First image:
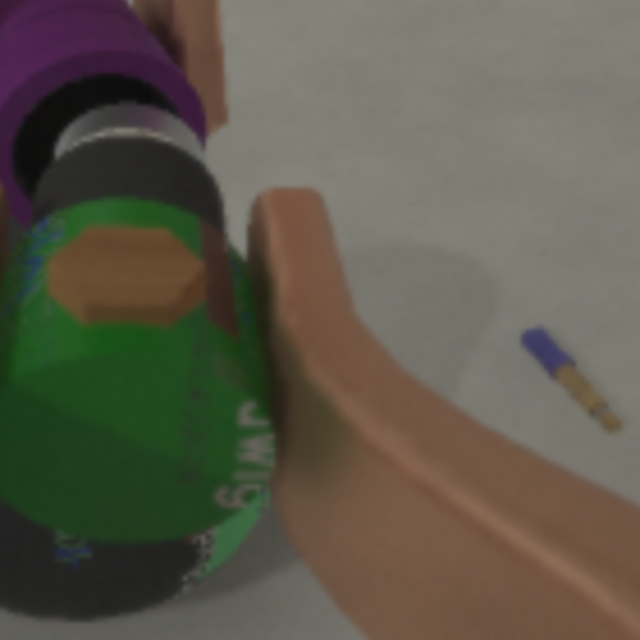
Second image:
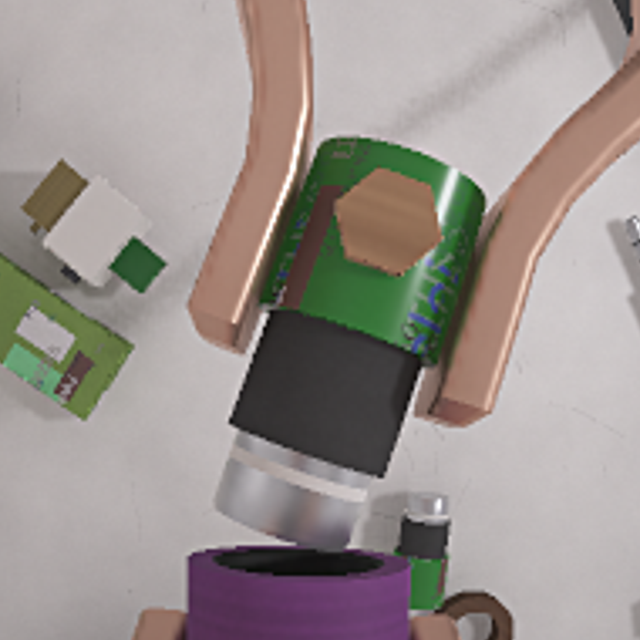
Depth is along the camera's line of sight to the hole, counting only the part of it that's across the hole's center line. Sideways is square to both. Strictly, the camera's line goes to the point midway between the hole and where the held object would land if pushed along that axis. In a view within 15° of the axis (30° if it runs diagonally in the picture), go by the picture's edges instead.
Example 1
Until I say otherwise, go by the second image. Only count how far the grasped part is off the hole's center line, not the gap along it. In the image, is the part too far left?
Yes

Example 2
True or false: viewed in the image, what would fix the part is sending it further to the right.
True

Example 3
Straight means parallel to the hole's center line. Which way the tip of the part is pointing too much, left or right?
It points too much to the left.

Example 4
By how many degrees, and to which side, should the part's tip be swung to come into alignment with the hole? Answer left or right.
18.0 degrees, right

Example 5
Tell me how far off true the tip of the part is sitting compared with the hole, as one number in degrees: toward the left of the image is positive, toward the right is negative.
18.0°
